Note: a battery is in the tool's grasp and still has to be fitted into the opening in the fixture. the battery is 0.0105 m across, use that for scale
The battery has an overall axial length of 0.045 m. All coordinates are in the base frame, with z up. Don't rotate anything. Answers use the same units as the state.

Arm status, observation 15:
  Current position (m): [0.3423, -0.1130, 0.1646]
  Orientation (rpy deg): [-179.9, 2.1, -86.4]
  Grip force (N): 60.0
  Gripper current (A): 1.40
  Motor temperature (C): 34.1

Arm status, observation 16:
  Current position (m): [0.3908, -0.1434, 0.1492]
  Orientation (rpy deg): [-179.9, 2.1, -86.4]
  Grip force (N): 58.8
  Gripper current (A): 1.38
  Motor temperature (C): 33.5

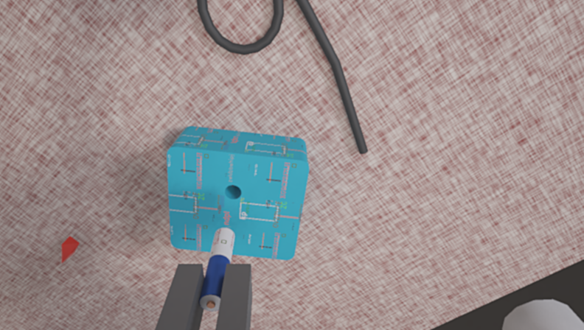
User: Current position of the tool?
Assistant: [0.3908, -0.1434, 0.1492]
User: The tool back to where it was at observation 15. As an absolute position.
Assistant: [0.3423, -0.1130, 0.1646]
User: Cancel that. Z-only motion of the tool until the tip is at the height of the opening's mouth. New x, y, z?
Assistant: [0.3908, -0.1434, 0.1053]
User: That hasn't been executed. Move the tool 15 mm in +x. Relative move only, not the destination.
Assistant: [0.0150, 0.0000, 0.0000]
